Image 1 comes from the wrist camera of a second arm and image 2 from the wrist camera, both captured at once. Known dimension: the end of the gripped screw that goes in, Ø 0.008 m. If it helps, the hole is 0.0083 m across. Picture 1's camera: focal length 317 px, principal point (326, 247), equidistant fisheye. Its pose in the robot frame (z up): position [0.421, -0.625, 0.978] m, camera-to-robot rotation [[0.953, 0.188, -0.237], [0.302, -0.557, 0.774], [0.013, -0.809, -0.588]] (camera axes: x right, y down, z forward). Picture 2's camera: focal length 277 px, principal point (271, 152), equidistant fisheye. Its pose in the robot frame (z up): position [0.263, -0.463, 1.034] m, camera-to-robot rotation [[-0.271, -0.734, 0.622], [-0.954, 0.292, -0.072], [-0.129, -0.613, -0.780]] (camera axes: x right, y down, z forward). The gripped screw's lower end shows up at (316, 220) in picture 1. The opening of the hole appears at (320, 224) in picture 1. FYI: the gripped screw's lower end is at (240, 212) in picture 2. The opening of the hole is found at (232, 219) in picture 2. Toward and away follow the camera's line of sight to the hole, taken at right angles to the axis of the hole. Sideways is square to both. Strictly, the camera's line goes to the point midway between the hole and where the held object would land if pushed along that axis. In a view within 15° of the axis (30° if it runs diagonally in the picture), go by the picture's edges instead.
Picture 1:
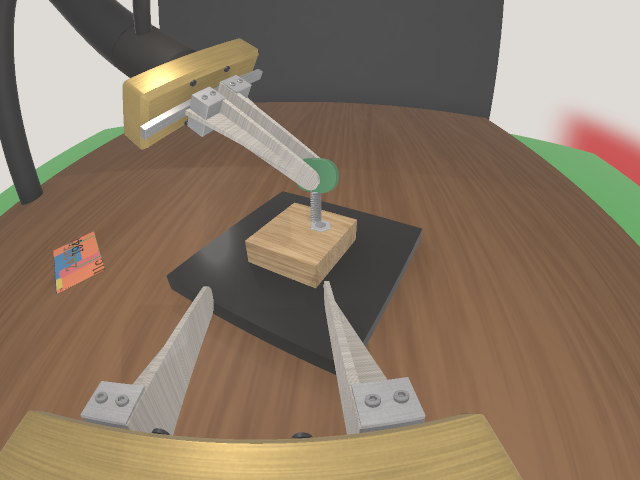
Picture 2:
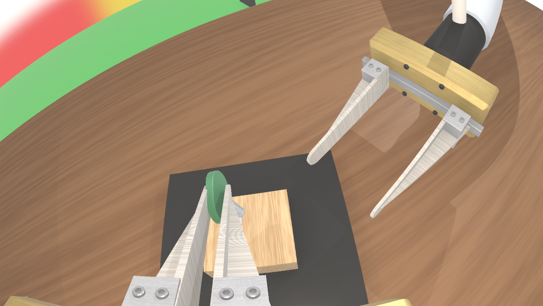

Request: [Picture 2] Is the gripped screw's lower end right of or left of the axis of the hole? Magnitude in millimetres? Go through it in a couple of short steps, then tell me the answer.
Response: Lower end at (240, 212), hole at (232, 219)
Gap along the axis ≈ 7.9 mm
Pushed straight in, it lands at (242, 217)
Its miss has a component of 10.2 px right
Scale that way ≈ 1.36 px/mm
Offset = 10.2 / 1.36 = 7.5 mm
Answer: Right, 7.5 mm

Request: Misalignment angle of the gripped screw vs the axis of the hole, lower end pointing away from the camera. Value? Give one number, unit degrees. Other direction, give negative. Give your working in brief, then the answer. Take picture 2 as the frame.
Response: Lower end at (240, 212)
30 mm back along its center line: (220, 198)
If it were straight, that would be at (229, 191)
The difference has a component of 1.1 px toward the camera
At about 1.36 px/mm, that's 1.1 / 1.36 = 0.8 mm
Its top leans asin(0.8 / 30) = 2° that way, so its lower end points away from the camera
Answer: 2

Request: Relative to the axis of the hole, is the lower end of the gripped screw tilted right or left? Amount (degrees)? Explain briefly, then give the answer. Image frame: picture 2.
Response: Lower end at (240, 212)
30 mm back along its center line: (220, 198)
If it were straight, that would be at (229, 191)
The difference has a component of 10.8 px left
At about 1.62 px/mm, that's 10.8 / 1.62 = 6.7 mm
Its top leans asin(6.7 / 30) = 13° that way, so its lower end points right
Answer: Right, 13°

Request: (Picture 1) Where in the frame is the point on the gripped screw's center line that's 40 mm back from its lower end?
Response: (315, 164)

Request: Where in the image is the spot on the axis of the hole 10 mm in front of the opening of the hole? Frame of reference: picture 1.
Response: (320, 213)

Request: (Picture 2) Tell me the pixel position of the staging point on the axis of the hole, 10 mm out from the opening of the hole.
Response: (228, 213)

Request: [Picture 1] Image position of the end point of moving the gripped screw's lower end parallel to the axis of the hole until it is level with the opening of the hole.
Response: (316, 230)

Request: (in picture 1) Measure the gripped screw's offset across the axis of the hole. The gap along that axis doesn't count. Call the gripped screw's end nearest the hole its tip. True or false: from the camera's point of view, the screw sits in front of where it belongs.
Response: True

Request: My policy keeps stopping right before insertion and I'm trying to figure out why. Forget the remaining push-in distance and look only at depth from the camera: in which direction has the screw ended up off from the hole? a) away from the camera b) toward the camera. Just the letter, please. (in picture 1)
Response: b

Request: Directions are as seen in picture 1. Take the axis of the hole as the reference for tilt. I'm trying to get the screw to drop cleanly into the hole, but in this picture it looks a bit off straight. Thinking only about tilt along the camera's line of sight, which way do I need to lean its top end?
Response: Toward the camera

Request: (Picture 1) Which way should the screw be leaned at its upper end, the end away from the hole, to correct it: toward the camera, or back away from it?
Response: Toward the camera
